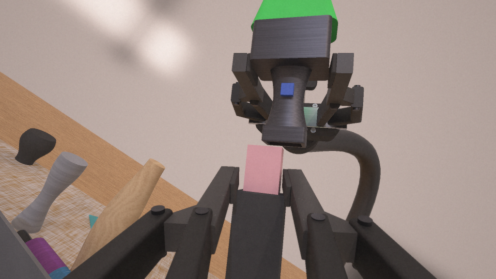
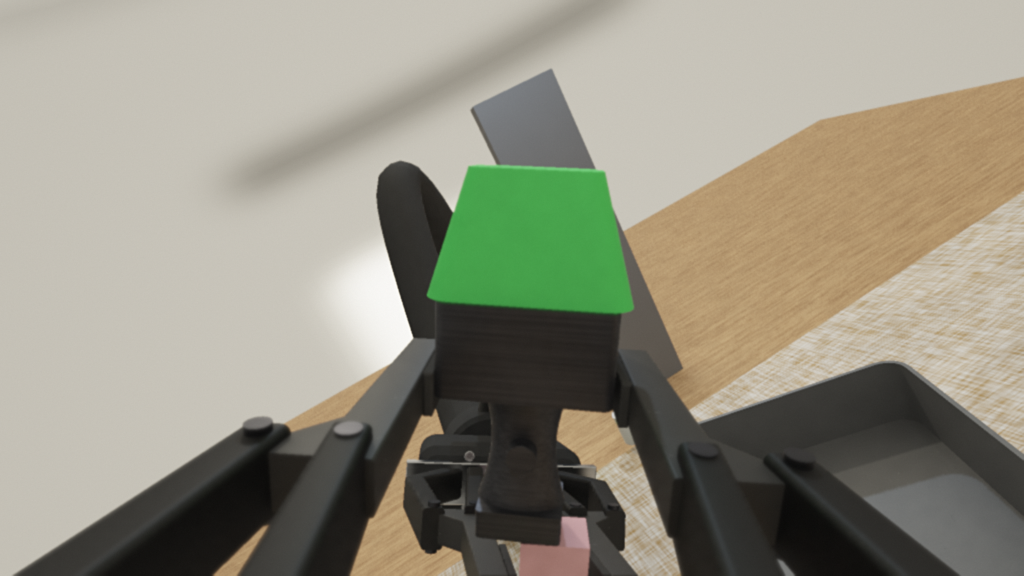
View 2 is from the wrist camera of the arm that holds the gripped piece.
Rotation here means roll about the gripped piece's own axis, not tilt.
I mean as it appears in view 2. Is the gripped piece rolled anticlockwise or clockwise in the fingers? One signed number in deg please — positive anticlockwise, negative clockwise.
-4
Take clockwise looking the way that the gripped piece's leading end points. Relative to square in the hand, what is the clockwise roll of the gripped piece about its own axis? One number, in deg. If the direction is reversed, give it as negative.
4
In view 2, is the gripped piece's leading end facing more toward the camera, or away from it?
away
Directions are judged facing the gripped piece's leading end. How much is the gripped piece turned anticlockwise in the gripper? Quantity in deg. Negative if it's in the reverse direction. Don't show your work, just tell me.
4
